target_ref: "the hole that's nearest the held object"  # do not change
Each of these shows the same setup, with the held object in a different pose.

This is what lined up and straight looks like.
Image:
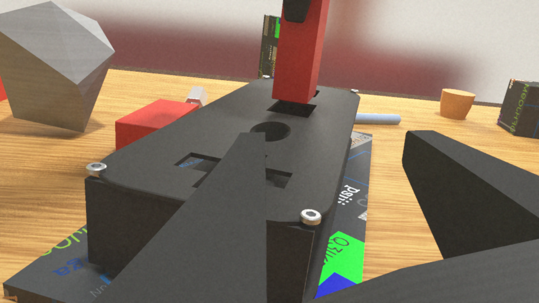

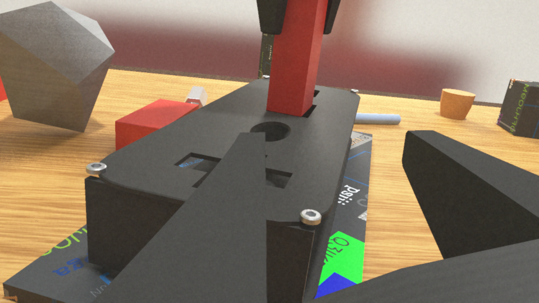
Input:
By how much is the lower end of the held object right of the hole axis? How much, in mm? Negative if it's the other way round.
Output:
-1.6
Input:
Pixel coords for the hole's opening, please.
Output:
(292, 107)

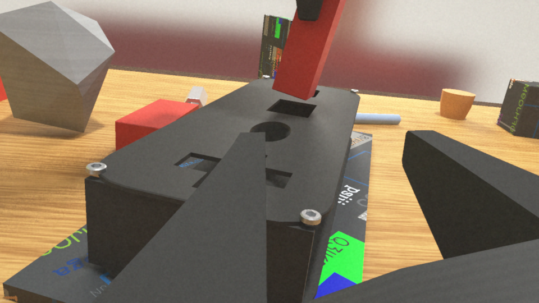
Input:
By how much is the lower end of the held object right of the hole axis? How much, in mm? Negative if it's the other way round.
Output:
-0.7
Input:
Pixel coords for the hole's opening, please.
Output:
(292, 107)

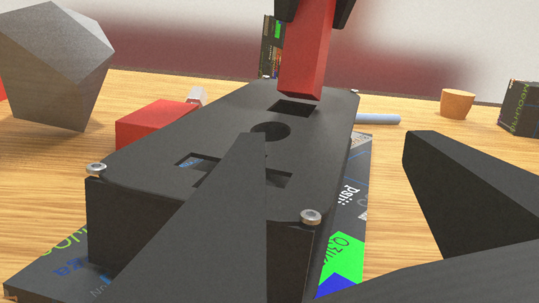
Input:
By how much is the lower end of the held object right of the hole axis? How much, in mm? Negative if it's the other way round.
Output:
2.8
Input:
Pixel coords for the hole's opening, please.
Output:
(292, 107)

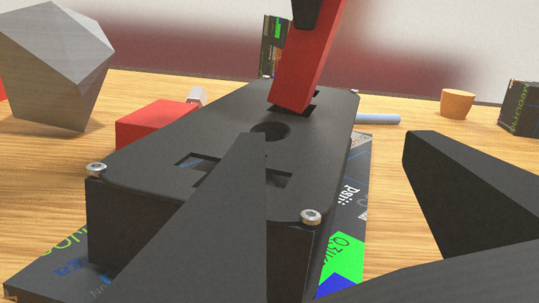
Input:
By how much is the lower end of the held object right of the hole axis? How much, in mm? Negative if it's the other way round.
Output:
-2.5
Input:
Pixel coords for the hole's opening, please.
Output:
(292, 107)

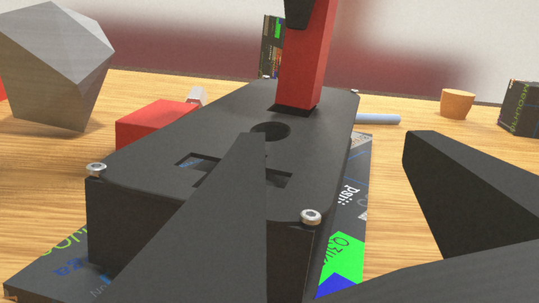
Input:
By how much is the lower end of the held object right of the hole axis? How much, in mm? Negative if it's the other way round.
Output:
2.6
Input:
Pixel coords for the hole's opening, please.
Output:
(292, 107)
